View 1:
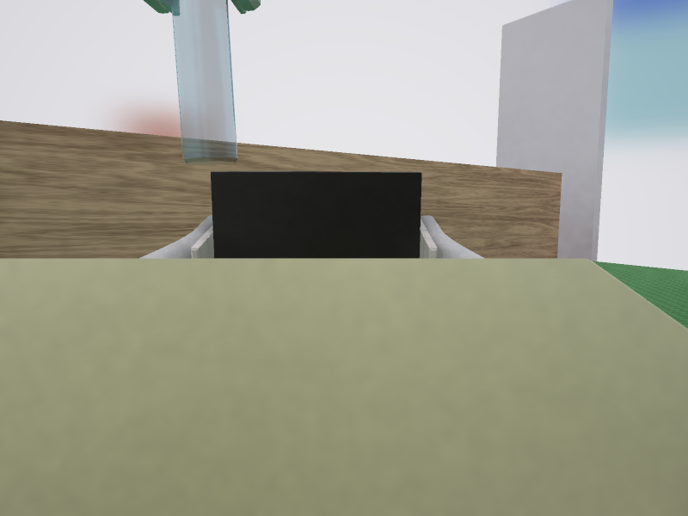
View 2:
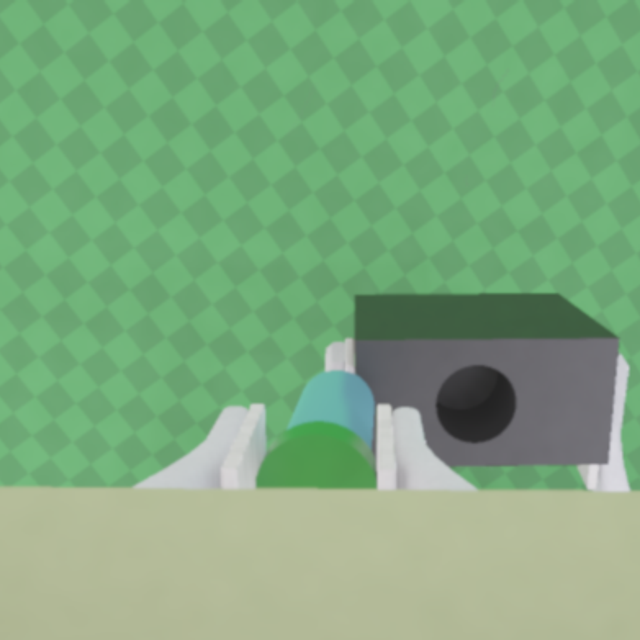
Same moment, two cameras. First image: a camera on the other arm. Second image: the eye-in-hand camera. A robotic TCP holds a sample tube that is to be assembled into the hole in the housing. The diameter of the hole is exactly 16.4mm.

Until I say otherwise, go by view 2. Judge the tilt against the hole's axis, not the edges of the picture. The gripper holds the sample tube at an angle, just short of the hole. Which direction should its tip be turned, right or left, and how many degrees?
Left, 2 degrees
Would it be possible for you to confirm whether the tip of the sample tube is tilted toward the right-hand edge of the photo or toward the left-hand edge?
It is tilted toward the right-hand edge.
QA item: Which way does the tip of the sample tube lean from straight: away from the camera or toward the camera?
The tip leans 3° away from the camera.
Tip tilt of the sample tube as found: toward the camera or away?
As found, the tip is tilted 3° away from the camera.
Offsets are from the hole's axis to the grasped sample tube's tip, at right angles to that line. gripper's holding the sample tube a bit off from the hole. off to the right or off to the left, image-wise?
to the left
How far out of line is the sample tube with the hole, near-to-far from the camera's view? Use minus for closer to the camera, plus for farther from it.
-7.0 mm
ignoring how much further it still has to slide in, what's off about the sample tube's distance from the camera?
it's too close
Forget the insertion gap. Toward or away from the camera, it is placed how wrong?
Too much toward the camera
